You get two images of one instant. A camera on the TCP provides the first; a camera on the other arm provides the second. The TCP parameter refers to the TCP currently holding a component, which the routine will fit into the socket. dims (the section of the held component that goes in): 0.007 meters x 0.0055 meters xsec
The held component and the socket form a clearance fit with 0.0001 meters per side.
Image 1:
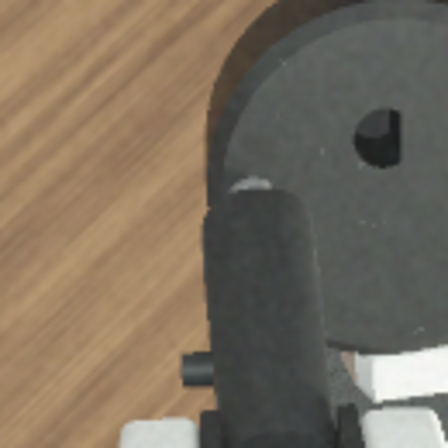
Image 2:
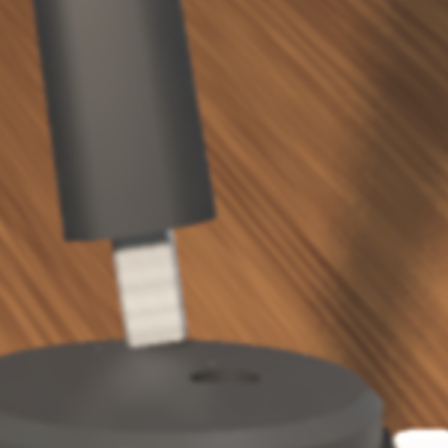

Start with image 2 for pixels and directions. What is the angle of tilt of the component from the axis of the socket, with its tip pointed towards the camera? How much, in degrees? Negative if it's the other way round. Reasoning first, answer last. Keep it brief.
If it were straight, the component would be seen about 78° from end-on
It's seen about 78° from end-on
Its tail end leans 78 - 78 = 0°
So: 0
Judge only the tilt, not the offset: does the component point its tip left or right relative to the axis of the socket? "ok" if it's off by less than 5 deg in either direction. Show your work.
Tip at (157,339)
30 mm back along its center line: (116,65)
If it were straight, that would be at (160,61)
The difference has a component of 44.3 px left
At about 9.4 px/mm, that's 44.3 / 9.4 = 4.7 mm
Its tail end leans asin(4.7 / 30) = 9° that way, so its tip points right
So: Right
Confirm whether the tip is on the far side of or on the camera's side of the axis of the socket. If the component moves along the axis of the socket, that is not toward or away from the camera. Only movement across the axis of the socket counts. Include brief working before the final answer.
Image 2: tip at (157,339), socket at (225,377)
Image 1: tip at (253,202), socket at (384,138)
Let g be the gap along the axis, d the offset away from image 2's camera, and s the offset to the right in image 2
s ≈ -7.3 mm
In image 2 it looks 4.2 mm out along the axis: 0.97 g + 0.23 d + 0.01 s = 4.2
In image 1 it looks -17.2 mm across the axis (right is positive): -0.94 d + 0.35 s = -17.2
Solving: g = 0.7 mm, d = 15.6 mm
So: Far side
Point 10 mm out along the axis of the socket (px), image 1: (393,164)
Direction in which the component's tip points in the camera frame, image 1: [-0.04, -0.59, 0.81]
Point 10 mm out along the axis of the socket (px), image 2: (227,280)
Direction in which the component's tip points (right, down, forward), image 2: [0.15, 0.94, 0.30]
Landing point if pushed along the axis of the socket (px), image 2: (157,345)
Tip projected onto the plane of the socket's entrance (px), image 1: (252,201)
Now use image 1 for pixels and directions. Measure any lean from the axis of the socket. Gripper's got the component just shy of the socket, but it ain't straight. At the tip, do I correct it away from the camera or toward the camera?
Away
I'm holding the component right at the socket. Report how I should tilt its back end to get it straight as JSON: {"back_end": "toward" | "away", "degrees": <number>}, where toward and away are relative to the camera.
{"back_end": "toward", "degrees": 9}
